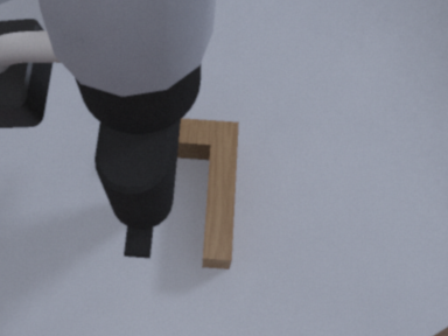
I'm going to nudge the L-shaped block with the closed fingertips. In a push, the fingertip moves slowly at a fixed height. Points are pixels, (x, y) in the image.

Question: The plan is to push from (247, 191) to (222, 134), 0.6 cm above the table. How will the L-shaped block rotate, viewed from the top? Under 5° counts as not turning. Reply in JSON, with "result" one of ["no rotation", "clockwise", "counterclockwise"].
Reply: {"result": "counterclockwise"}
